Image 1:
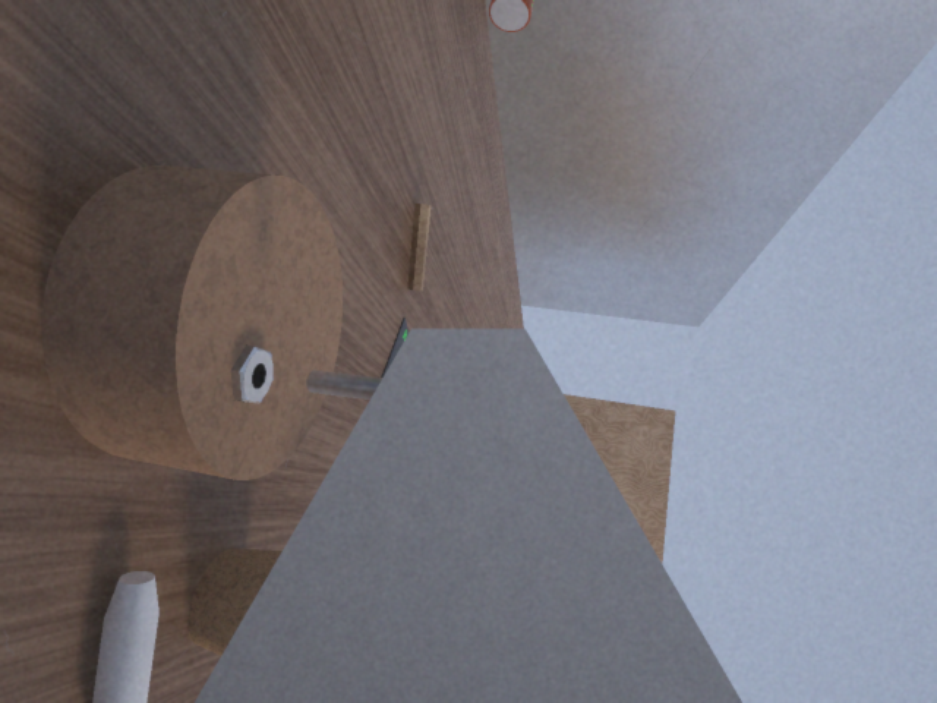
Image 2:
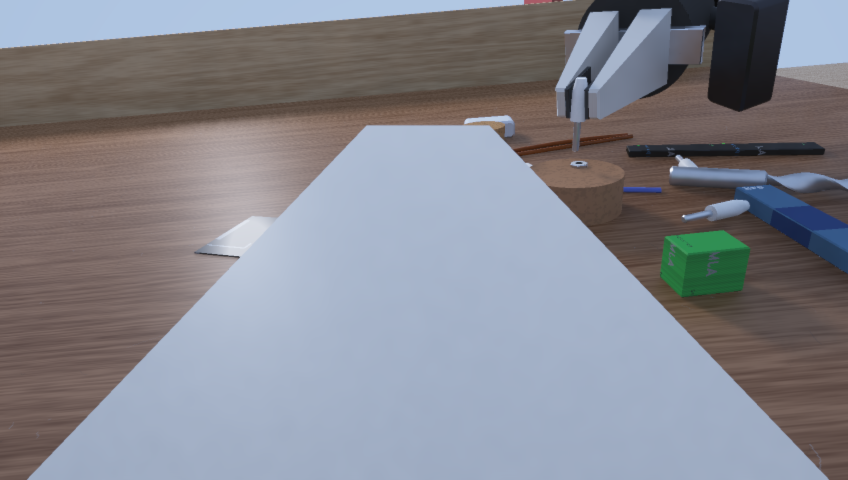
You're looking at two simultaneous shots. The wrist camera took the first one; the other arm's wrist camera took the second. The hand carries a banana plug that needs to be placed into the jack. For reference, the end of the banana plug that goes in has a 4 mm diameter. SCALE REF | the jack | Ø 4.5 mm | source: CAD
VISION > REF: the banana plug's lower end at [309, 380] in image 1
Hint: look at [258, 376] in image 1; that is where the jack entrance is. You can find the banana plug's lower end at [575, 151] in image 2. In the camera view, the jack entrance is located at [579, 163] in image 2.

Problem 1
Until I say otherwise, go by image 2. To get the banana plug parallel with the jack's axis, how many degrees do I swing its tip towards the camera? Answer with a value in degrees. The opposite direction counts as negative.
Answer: +1

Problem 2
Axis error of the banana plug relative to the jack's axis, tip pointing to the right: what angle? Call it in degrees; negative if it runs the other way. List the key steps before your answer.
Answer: Tip at [575, 151]
30 mm back along its center line: [579, 99]
If it were straight, that would be at [577, 99]
The difference has a component of 2.2 px to the right
At about 1.84 px/mm, that's 2.2 / 1.84 = 1.2 mm
Its back end leans asin(1.2 / 30) = 2° that way, so its tip points to the left
Answer: -2

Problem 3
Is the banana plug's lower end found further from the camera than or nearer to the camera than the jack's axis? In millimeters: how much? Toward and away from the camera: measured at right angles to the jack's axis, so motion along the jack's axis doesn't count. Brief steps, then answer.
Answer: Image 2: tip at [575, 151], jack at [579, 163]
Image 1: tip at [309, 380], jack at [258, 376]
Let g be the gap along the axis, d the offset away from image 2's camera, and s the offset to the right in image 2
s ≈ -2.5 mm
In image 2 it looks 7.1 mm out along the axis: 0.96 g + 0.29 d = 7.1
In image 1 it looks -0.6 mm across the axis (down is positive): 0.89 d - 0.45 s = -0.6
Solving: g = 8.0 mm, d = -1.9 mm
Answer: 1.9 mm nearer
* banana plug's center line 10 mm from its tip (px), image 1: [363, 387]
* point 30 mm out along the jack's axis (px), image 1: [426, 402]
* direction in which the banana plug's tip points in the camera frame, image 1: [-0.97, -0.10, 0.20]
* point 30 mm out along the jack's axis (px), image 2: [581, 112]
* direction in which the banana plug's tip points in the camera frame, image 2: [0.04, 0.90, 0.44]
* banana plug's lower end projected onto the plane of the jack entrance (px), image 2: [574, 164]
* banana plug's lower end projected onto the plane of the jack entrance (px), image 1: [268, 374]
